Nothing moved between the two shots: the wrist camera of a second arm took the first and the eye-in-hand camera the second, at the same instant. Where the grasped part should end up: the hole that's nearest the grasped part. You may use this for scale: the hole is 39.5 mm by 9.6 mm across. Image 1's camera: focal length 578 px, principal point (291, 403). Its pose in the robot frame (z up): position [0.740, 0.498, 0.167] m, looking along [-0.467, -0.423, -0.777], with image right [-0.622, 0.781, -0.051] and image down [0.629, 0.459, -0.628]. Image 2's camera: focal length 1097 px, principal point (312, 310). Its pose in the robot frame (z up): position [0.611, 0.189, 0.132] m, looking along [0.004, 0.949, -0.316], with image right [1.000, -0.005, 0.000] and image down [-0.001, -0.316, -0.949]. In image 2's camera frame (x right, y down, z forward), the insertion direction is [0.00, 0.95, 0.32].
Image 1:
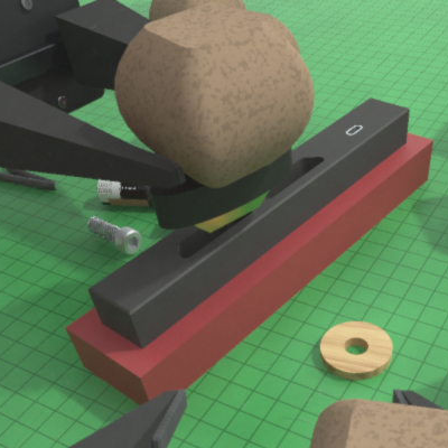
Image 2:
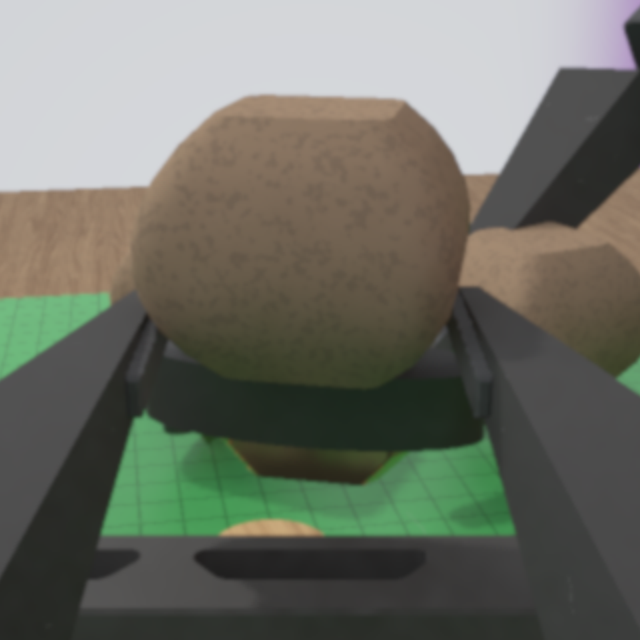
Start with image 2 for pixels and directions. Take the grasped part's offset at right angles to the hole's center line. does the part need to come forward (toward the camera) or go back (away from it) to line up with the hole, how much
forward, 11.9 mm
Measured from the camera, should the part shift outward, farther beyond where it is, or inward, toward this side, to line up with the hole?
Inward
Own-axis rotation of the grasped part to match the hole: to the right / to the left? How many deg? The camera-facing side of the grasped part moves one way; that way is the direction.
10° right
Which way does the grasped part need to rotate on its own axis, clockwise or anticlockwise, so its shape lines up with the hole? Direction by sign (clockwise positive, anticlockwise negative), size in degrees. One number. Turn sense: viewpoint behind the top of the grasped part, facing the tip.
-10
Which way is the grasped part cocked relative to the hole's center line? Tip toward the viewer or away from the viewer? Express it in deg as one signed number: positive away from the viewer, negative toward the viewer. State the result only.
0
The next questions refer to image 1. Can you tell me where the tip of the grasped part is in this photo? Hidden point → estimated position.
(232, 217)
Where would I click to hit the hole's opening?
(213, 229)
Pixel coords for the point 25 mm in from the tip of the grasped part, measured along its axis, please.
(222, 152)
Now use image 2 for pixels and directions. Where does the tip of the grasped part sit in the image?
(310, 477)
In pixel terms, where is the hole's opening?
(311, 563)
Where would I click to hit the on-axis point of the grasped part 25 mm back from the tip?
(311, 340)
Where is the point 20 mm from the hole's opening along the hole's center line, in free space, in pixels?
(311, 453)
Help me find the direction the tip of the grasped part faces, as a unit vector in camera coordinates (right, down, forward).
[-0.01, 0.95, 0.31]
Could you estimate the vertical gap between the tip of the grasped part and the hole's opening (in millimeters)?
9.8
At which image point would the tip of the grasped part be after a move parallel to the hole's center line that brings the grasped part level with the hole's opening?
(310, 527)
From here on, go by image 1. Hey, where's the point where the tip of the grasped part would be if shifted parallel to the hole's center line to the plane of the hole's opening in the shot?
(235, 240)
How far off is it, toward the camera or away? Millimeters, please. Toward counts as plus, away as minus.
+8.8 mm
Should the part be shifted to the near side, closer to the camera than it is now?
No
